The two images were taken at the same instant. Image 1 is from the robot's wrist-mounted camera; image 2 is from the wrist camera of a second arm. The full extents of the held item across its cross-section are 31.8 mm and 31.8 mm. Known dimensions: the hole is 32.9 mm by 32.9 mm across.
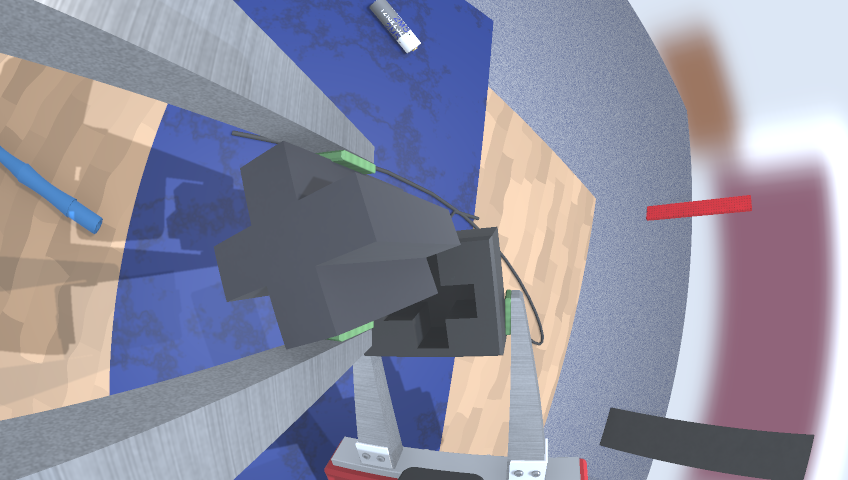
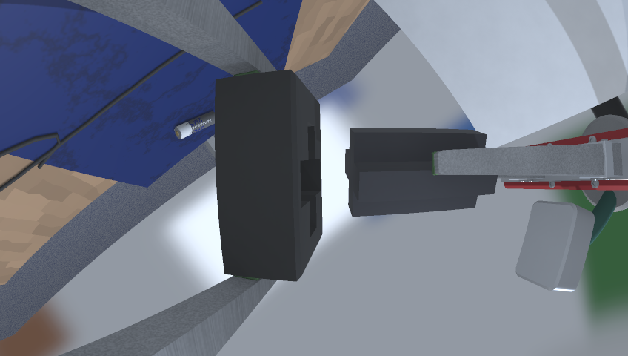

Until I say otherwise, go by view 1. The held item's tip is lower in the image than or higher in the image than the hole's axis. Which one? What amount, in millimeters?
21.0 mm higher
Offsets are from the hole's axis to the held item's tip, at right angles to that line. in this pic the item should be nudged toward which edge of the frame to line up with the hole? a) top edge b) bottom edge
b
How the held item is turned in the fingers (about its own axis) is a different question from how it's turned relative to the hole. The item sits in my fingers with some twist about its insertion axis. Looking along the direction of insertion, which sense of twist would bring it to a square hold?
Clockwise
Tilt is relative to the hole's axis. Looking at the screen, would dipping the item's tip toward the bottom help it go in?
No
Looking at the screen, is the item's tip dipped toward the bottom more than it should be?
Yes
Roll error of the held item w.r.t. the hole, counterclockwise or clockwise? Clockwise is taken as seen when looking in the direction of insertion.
counterclockwise
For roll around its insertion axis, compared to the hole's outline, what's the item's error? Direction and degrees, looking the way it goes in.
Counterclockwise 15°
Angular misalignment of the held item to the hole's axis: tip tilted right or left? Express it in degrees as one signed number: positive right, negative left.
2
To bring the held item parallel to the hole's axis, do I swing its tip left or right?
left
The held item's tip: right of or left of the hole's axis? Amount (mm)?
3.6 mm left
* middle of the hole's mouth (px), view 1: (426, 303)
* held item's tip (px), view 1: (404, 246)
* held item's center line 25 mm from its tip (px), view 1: (365, 245)
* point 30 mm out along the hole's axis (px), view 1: (394, 341)
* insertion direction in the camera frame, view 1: [0.27, -0.16, 0.95]
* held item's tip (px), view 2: (351, 172)
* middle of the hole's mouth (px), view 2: (312, 178)
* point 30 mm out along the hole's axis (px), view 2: (412, 177)
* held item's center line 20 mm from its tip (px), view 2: (401, 170)
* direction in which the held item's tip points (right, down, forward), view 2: [-1.00, 0.03, -0.03]
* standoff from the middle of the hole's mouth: 10.9 mm
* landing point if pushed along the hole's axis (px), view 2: (322, 172)
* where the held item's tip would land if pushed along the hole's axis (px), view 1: (415, 240)
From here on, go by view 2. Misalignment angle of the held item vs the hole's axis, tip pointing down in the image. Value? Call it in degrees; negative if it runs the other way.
1
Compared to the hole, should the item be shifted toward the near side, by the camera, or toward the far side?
Toward the near side, 21.2 mm.
